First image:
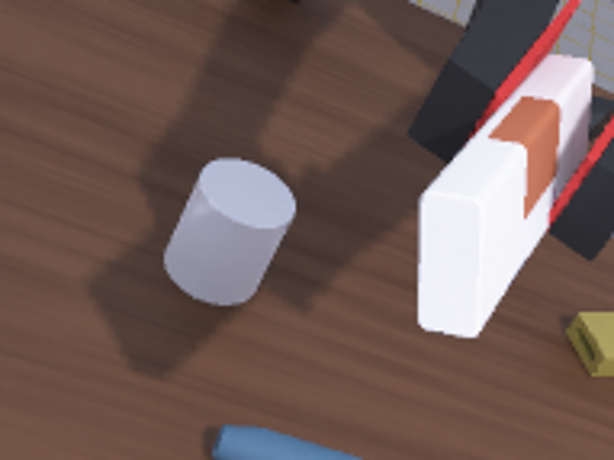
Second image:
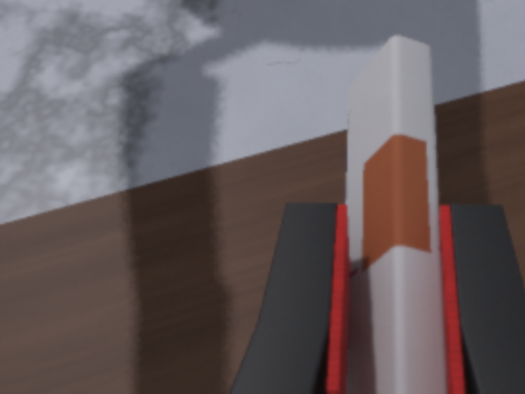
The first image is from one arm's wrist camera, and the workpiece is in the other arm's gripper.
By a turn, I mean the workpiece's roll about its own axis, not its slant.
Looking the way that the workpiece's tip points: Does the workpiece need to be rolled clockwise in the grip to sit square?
No

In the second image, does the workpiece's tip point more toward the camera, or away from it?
Away
